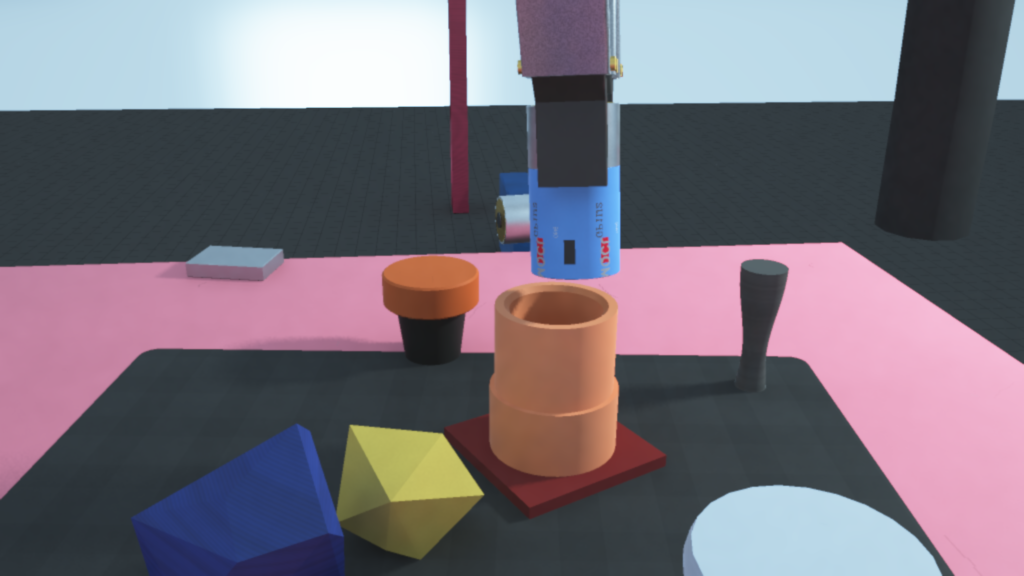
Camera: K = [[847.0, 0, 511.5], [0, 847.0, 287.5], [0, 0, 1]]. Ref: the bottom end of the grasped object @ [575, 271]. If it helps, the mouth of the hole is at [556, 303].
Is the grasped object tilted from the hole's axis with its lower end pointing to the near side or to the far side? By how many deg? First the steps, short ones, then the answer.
Lower end at [575, 271]
30 mm back along its center line: [574, 190]
If it were straight, that would be at [578, 193]
The difference has a component of 3.4 px to the far side
At about 0.72 px/mm, that's 3.4 / 0.72 = 4.7 mm
Its upper end leans asin(4.7 / 30) = 9° that way, so its lower end points to the near side
Answer: 9 degrees to the near side
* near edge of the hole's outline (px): [555, 322]
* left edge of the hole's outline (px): [509, 302]
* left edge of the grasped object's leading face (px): [531, 272]
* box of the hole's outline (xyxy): [509, 286, 603, 322]
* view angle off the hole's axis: 67 degrees
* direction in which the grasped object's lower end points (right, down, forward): [0.03, 0.98, 0.21]
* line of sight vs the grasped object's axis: 79 degrees
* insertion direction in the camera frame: [-0.01, 0.93, 0.37]
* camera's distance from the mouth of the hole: 31.8 cm
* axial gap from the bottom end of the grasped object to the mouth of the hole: 12.2 mm
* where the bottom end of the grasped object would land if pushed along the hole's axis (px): [574, 301]
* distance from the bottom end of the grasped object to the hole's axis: 7.3 mm
